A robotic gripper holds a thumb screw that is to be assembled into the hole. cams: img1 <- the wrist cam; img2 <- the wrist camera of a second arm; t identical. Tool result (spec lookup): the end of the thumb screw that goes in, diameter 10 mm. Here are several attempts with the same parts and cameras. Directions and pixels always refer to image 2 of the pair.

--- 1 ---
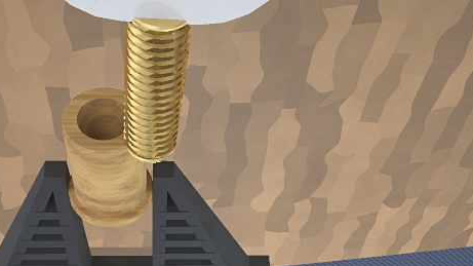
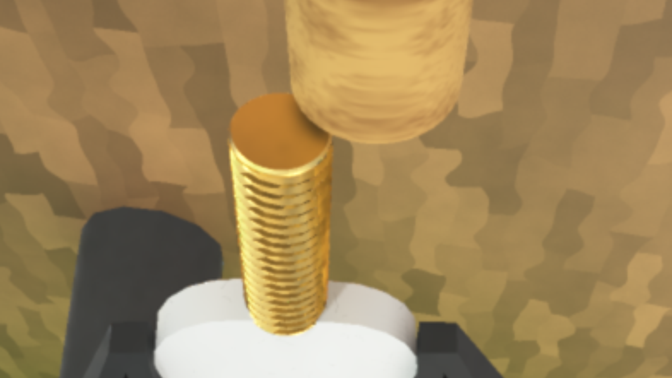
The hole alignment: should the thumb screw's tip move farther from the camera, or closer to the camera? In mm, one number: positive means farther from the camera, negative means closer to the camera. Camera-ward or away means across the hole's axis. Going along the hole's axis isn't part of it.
6

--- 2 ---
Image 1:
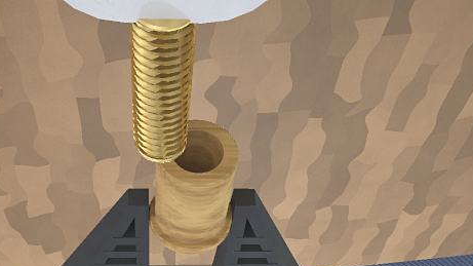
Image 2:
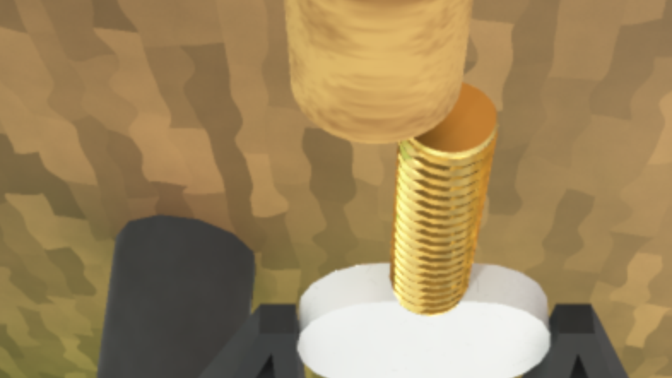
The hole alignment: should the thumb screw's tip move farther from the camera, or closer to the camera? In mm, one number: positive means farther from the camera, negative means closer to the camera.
0

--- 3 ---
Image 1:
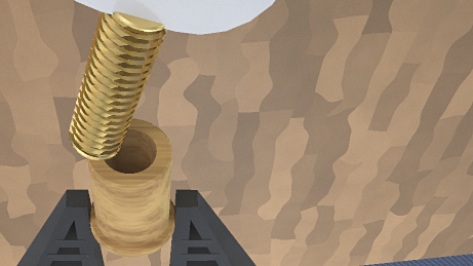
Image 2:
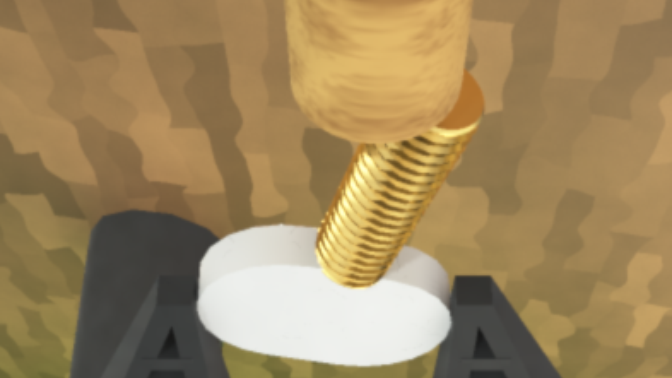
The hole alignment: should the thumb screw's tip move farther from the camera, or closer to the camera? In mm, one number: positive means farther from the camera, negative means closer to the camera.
-1
